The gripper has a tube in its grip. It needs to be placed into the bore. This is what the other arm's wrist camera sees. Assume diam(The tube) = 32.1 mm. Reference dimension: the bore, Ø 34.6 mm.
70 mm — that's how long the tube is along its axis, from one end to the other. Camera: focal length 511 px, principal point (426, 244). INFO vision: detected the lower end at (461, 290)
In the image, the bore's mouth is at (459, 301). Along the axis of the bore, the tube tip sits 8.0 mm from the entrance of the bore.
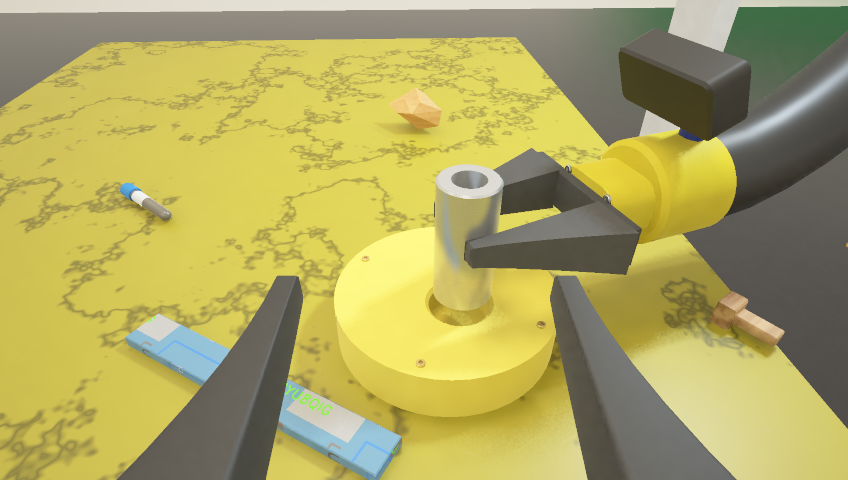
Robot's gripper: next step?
Shift the tube 1.0 mm left. Then guide it straight in.
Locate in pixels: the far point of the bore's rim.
(460, 281)
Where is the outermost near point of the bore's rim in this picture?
(457, 323)
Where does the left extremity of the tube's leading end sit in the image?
(433, 288)
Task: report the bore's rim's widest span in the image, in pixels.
61
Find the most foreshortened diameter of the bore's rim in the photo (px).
42
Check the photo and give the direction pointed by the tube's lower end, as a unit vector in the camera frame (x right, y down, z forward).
[-0.01, 0.80, 0.60]
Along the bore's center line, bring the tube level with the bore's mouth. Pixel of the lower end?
(461, 300)
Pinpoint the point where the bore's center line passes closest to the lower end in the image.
(460, 290)
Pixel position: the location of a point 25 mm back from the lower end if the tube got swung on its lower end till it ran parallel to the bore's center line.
(464, 254)
